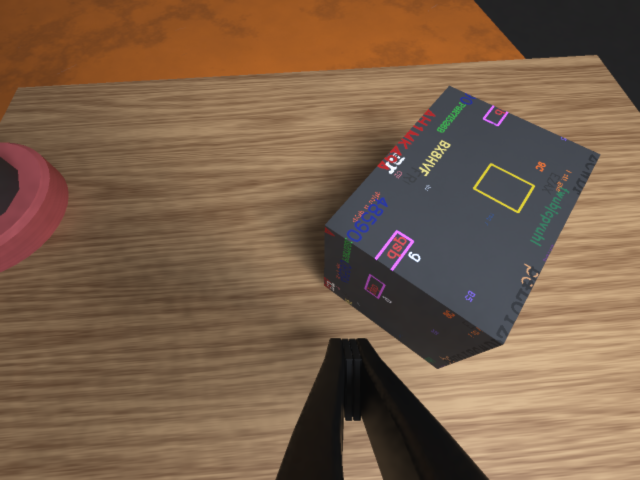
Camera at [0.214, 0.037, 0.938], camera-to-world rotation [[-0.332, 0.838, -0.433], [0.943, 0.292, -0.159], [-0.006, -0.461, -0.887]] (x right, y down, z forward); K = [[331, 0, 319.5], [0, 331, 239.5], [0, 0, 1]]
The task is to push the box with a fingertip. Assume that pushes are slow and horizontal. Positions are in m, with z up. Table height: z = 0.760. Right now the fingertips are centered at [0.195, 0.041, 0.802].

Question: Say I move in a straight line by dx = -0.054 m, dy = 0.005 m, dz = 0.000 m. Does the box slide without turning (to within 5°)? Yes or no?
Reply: No
